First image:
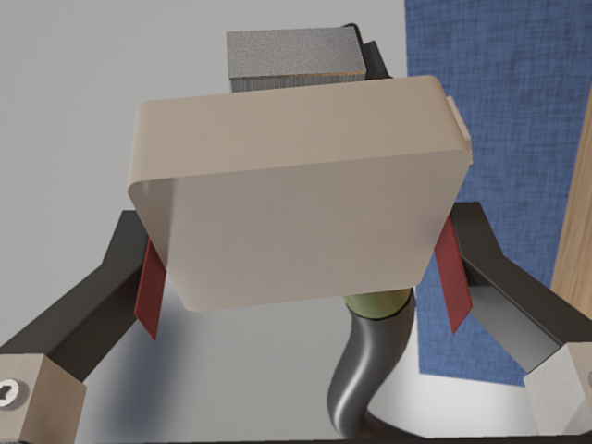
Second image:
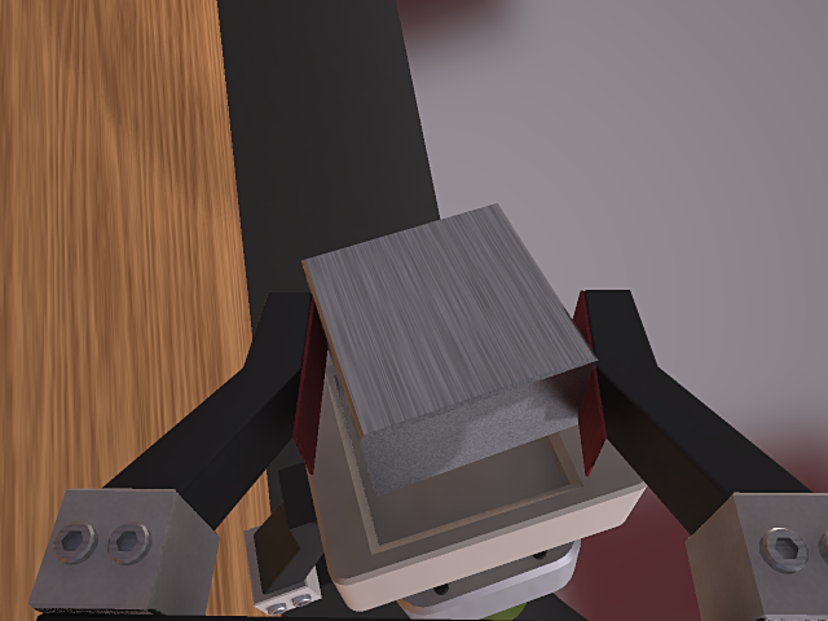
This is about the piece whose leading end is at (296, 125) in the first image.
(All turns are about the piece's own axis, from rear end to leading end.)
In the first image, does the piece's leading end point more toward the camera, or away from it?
toward

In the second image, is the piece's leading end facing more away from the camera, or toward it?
away

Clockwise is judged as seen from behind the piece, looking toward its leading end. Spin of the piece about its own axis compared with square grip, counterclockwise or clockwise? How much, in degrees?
counterclockwise, 21°
